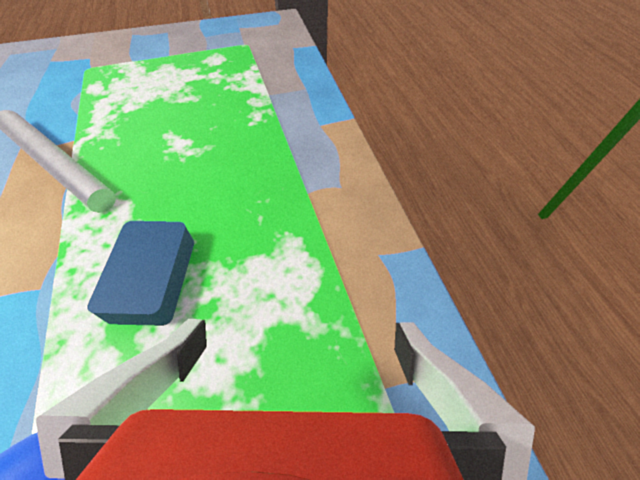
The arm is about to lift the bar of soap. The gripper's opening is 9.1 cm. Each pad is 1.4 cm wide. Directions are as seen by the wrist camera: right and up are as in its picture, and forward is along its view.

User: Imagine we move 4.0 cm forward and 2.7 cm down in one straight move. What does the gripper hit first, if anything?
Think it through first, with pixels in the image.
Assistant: Path of the gripper's tip: (300, 334) to (304, 360)
Height above the table: 9.6 cm to 4.8 cm
Nothing is in the way.
Answer: Nothing

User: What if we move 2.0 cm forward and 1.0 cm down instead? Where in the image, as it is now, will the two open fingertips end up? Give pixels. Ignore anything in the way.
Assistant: (219, 341) and (386, 343)

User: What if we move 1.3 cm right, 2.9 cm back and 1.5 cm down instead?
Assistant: (215, 390) and (445, 394)

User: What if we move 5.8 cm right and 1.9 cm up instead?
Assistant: (326, 294) and (515, 297)

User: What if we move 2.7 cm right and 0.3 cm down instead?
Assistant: (261, 339) and (449, 341)
